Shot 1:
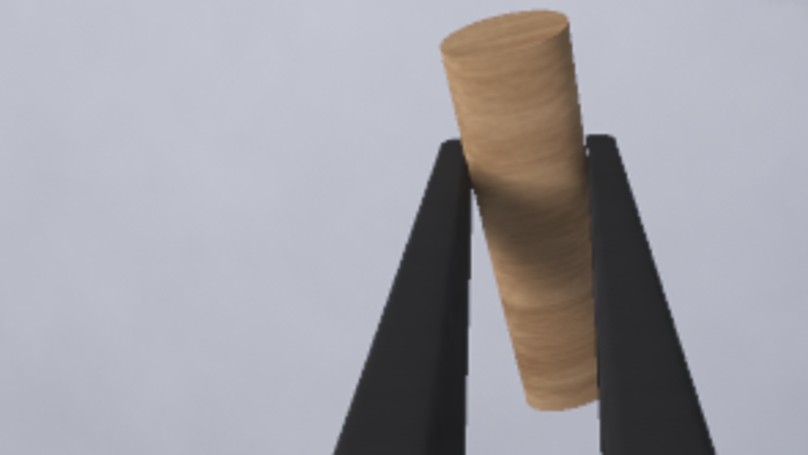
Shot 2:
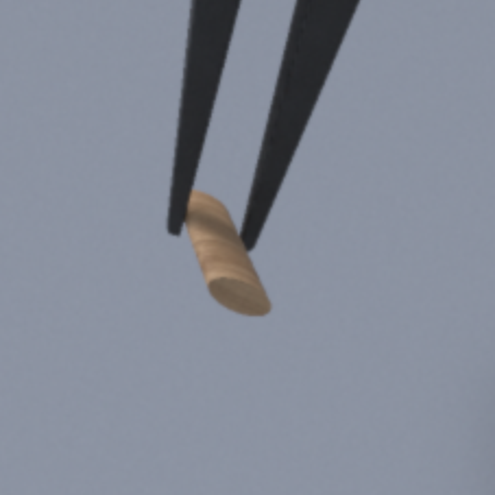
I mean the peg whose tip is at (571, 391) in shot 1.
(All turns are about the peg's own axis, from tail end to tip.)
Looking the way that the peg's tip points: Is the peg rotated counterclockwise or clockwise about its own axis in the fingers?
Counterclockwise

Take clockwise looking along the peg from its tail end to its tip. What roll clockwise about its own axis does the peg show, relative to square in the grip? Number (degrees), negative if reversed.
-12

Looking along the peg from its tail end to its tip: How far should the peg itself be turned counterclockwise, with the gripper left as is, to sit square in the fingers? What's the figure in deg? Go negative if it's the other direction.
-12
